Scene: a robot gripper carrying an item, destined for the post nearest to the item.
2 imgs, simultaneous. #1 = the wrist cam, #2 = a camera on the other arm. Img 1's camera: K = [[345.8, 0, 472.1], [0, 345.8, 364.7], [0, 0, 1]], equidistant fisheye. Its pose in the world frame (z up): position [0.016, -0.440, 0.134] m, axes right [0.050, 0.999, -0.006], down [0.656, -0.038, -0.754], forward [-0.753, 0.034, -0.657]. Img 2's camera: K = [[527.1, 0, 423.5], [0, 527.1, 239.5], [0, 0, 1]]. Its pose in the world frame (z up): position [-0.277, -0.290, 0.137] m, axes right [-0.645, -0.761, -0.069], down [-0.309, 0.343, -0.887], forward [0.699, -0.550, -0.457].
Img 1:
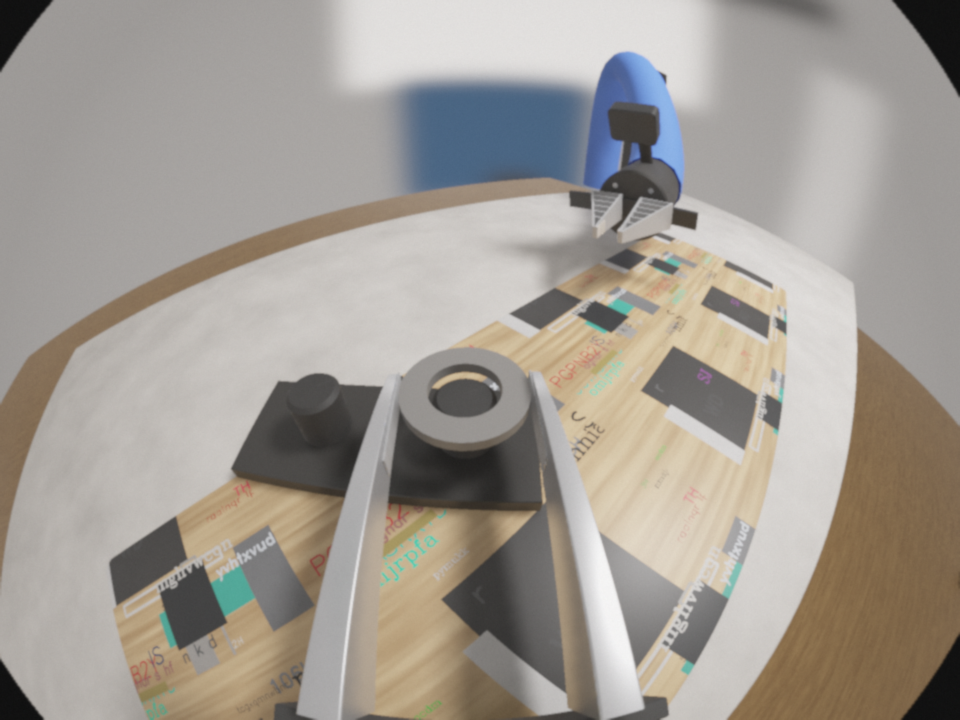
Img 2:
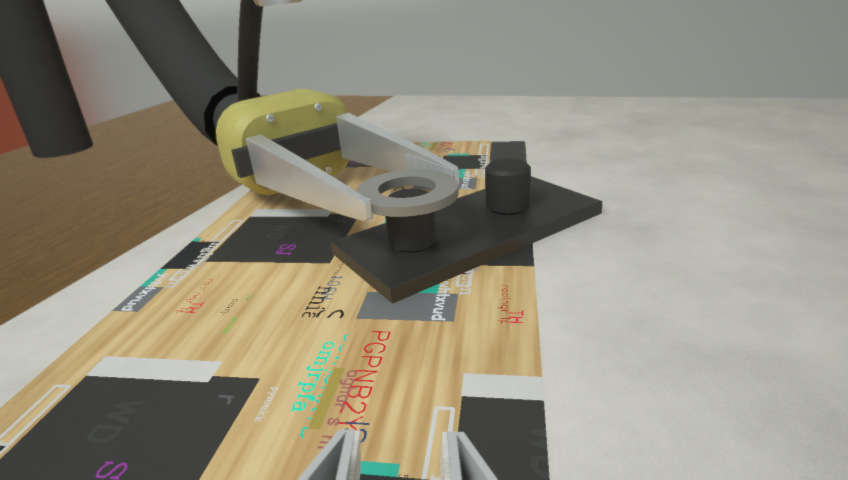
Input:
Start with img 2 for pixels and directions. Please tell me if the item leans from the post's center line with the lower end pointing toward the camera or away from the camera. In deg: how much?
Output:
0 degrees
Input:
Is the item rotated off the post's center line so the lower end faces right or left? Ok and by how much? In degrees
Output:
0 degrees
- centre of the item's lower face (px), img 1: x=464, y=397
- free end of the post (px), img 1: x=464, y=397
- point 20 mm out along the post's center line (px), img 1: x=463, y=358
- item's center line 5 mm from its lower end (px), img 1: x=464, y=388
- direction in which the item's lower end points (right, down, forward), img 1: [0.01, 0.75, 0.66]
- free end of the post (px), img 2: x=408, y=196
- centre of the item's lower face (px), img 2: x=407, y=196
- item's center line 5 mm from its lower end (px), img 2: x=406, y=186
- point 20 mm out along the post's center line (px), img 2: x=405, y=159
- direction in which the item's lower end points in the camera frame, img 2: [0.07, 0.89, 0.45]
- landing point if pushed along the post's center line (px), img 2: x=407, y=196
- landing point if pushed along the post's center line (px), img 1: x=464, y=398
